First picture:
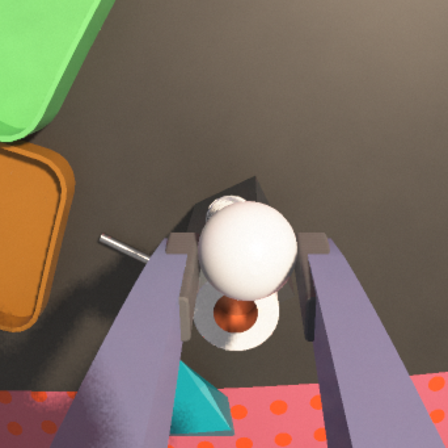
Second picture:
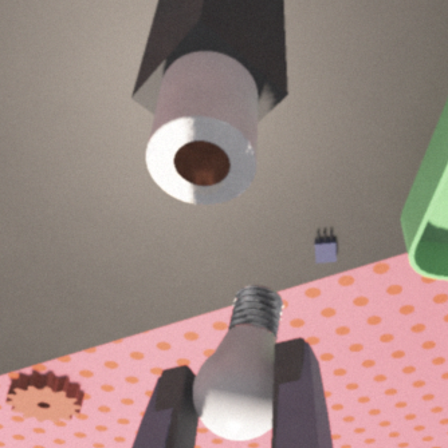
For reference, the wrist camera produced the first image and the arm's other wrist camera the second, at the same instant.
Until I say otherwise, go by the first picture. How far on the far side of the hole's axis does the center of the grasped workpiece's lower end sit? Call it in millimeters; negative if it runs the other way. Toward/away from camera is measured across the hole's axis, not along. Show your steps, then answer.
The first picture: leading end at (229, 218), hole at (235, 313)
The second picture: leading end at (259, 298), hole at (201, 164)
Let g be the gap along the axis, d the offset away from the first picture's camera, and s the offset to the right in the first picture
s ≈ -3.5 mm
In the first picture it looks -26.4 mm out along the axis: 0.41 g + 0.91 d + 0.02 s = -26.4
In the second picture it looks 34.7 mm out along the axis: 0.61 g - 0.7 d + 0.37 s = 34.7
Solving: g = 17.0 mm, d = -36.6 mm
So: -36.6
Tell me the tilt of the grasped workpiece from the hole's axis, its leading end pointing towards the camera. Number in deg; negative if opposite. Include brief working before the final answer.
Leading end at (229, 218)
30 mm back along its center line: (248, 252)
If it were straight, that would be at (226, 253)
The difference has a component of 1.7 px nearer to the camera
At about 4.01 px/mm, that's 1.7 / 4.01 = 0.4 mm
Its rear end leans asin(0.4 / 30) = 1° that way, so its leading end points further from the camera
So: -1
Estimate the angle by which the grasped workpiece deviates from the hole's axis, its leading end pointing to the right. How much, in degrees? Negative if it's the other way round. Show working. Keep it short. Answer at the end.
Leading end at (229, 218)
30 mm back along its center line: (248, 252)
If it were straight, that would be at (226, 253)
The difference has a component of 21.6 px to the right
At about 4.23 px/mm, that's 21.6 / 4.23 = 5.1 mm
Its rear end leans asin(5.1 / 30) = 10° that way, so its leading end points to the left
So: -10
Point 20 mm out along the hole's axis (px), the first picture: (234, 340)
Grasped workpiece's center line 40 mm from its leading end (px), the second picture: (232, 431)
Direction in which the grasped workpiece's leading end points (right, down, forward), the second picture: [0.13, -0.78, 0.61]
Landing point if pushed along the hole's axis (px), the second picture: (260, 255)
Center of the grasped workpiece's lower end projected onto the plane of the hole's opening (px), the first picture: (231, 203)
